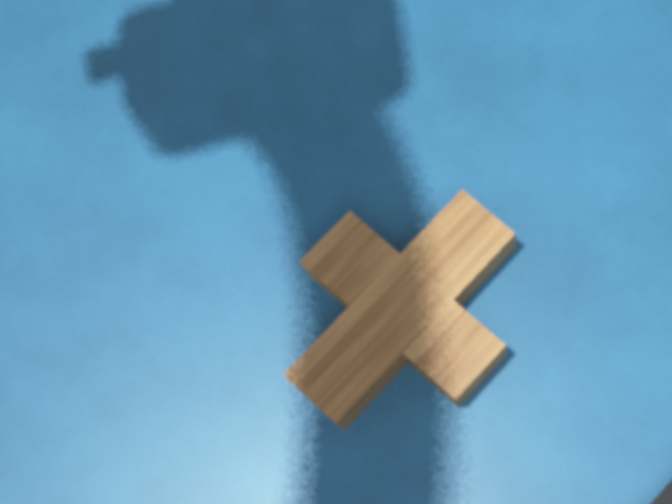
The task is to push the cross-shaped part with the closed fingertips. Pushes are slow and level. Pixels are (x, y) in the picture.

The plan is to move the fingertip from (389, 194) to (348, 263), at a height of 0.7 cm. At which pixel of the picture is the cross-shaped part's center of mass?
(404, 308)

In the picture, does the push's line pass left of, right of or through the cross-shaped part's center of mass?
Left of it

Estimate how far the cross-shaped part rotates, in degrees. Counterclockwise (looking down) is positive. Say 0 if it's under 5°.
28
